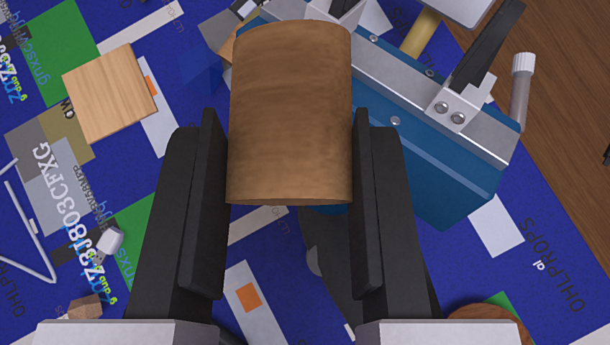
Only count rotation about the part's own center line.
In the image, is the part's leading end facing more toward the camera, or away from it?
Away
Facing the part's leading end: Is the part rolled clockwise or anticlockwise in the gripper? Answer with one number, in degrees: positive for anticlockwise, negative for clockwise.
-19
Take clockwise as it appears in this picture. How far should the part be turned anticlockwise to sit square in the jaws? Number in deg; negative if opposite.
-19
